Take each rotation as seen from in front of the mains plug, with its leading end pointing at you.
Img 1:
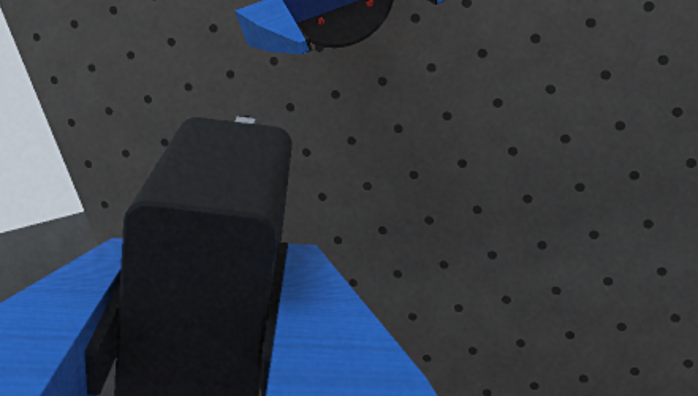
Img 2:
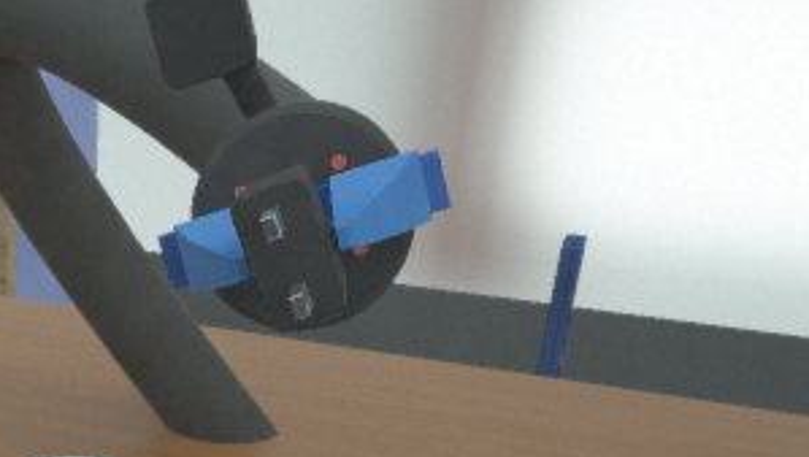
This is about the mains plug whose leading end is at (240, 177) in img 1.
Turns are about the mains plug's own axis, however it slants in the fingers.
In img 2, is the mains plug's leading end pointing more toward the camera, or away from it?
toward
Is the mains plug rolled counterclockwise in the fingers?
yes
